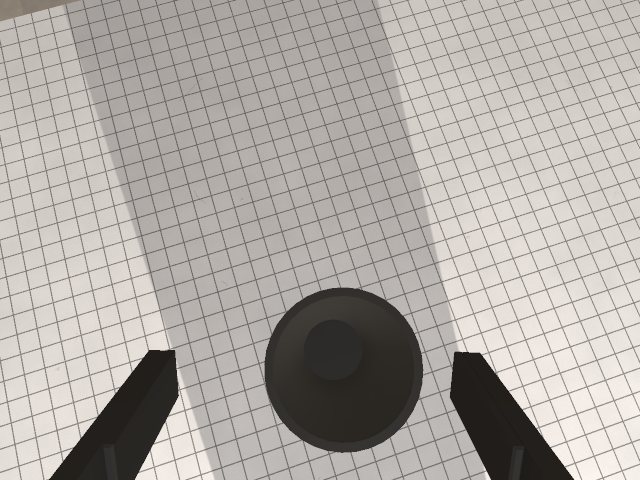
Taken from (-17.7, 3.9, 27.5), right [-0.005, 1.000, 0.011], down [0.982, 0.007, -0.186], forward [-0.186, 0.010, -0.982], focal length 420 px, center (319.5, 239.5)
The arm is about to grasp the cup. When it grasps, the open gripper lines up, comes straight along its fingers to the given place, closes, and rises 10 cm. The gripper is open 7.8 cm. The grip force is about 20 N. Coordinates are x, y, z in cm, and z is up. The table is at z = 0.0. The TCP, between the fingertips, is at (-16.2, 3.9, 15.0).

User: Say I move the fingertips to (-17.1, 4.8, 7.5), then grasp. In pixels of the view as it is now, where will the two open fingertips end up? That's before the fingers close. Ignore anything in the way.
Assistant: (250, 330) and (418, 331)

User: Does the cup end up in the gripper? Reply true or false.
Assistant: true

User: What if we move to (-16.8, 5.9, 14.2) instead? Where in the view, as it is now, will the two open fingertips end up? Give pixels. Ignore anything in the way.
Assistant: (253, 349) and (507, 351)

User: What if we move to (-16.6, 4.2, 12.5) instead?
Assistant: (211, 349) and (437, 350)

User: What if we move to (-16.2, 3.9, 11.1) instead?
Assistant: (211, 359) and (418, 361)

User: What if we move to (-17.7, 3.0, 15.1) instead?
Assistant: (150, 316) and (419, 318)

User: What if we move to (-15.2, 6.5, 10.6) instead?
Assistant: (281, 384) and (484, 385)
